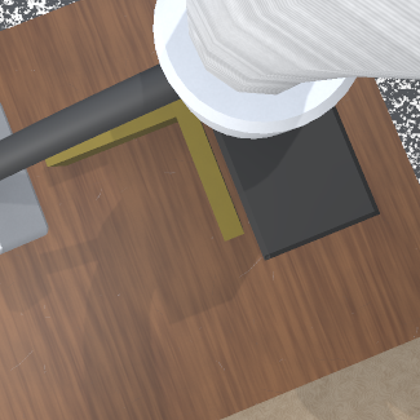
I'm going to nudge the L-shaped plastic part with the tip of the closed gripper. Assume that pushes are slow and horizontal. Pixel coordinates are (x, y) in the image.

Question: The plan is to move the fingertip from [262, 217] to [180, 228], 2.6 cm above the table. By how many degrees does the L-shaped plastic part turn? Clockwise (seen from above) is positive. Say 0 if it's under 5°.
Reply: 32
